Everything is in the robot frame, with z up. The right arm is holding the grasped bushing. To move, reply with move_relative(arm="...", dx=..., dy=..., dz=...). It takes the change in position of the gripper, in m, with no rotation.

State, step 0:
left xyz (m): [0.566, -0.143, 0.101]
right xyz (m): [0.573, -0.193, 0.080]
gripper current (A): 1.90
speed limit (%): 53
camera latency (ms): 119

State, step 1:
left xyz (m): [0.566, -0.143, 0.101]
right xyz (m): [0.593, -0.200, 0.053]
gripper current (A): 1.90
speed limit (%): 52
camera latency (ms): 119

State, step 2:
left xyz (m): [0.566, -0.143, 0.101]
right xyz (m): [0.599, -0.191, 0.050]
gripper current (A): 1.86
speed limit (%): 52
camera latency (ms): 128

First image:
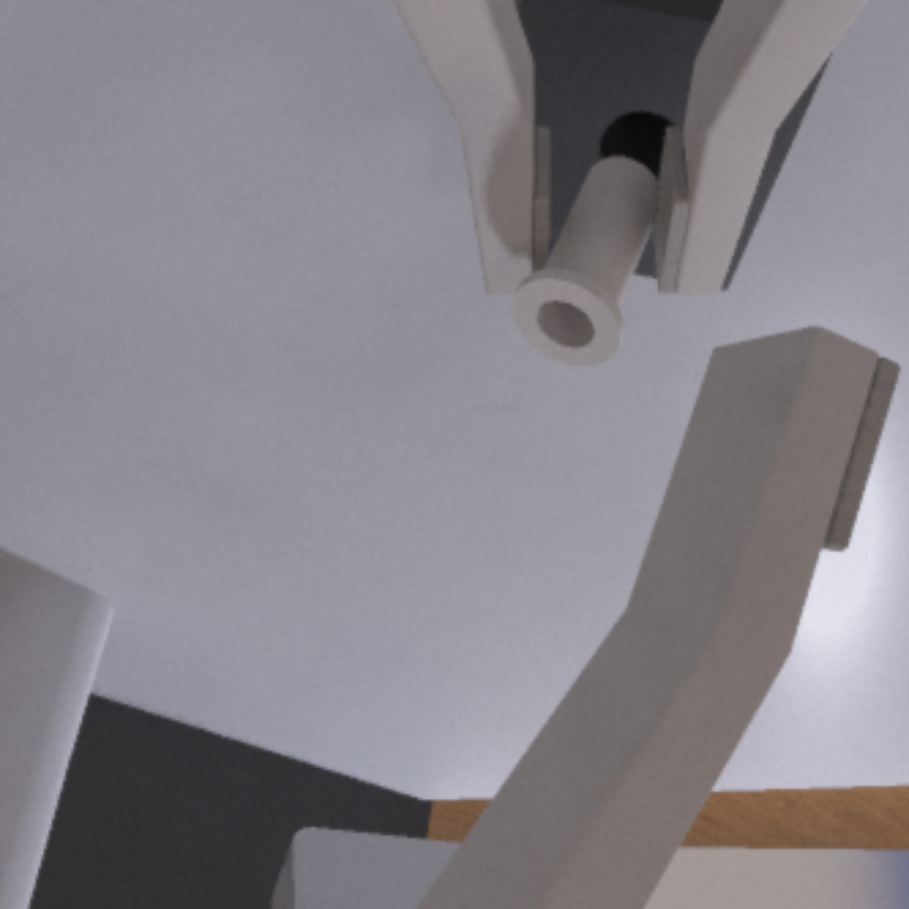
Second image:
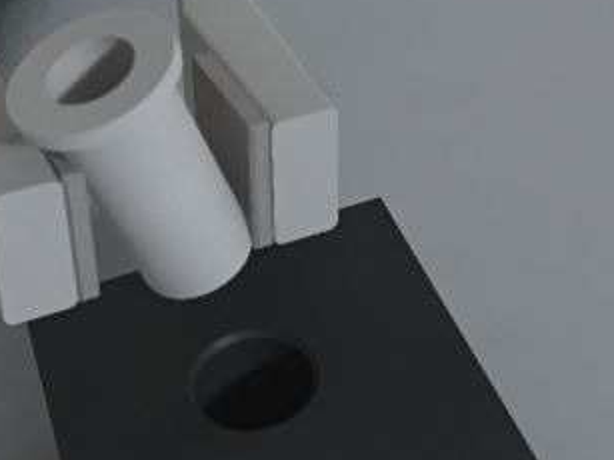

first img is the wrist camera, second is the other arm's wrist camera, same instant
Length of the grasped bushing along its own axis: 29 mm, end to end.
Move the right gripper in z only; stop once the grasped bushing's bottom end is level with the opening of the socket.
move_relative(arm="right", dx=0.000, dy=0.000, dz=-0.017)
